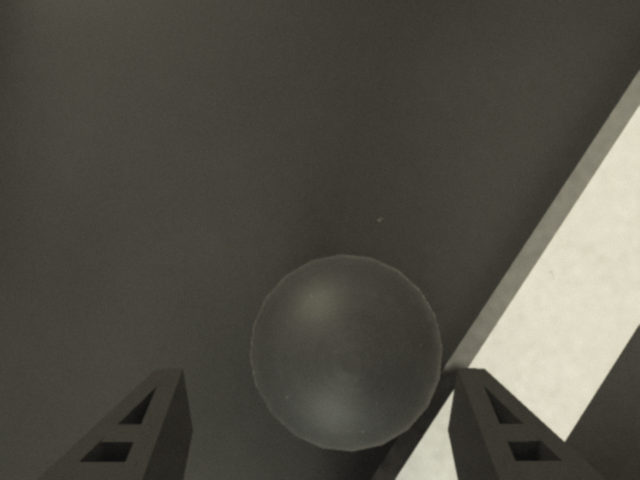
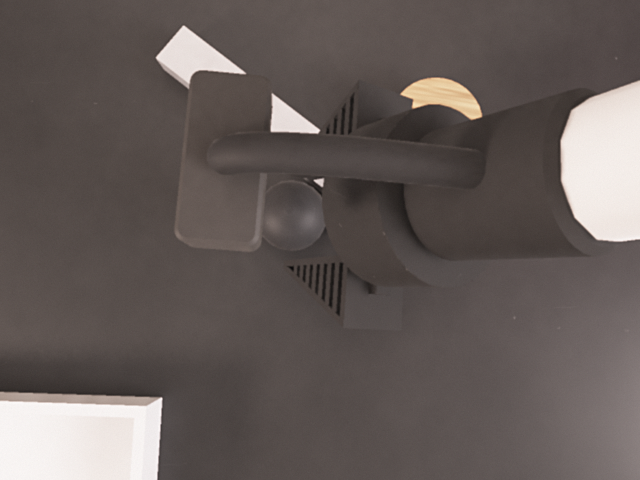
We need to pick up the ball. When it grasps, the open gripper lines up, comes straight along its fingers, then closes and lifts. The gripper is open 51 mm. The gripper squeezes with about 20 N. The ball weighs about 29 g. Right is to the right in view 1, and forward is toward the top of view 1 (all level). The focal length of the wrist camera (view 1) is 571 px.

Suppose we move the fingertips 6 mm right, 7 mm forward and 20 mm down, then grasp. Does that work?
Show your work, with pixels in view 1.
Open fingertips: (232, 354) and (456, 353)
Their height above the table: 29 mm
Way in: clear.
The fingers overlap it by 17 mm from their tips.
Width at the pads: 43 mm
Once gripped, the pads press on it about 15° from head-on.
Weight: about 29 g
Center of mass: (345, 349)
The pads can hold that.
Answer: Yes.
